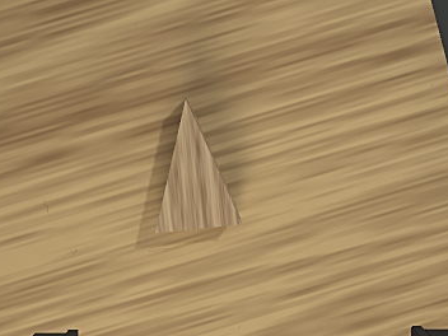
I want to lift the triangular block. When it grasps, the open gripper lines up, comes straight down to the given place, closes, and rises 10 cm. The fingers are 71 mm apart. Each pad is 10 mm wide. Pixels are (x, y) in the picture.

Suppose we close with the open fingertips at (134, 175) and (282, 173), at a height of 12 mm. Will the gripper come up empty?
No.
